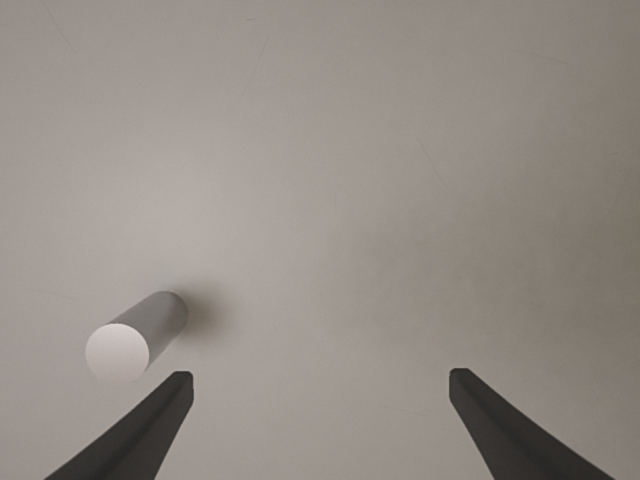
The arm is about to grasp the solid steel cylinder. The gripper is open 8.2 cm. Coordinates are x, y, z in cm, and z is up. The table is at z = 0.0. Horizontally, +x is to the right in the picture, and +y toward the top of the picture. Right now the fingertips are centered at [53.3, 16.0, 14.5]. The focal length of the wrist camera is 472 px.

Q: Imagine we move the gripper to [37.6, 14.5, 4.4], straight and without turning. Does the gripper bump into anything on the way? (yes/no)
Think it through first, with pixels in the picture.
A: Path of the gripper's tip: [321, 385] to [24, 335]
Height above the table: 14.5 cm to 4.4 cm
After 14.8 cm, a finger hits the solid steel cylinder at [147, 354].
Answer: yes
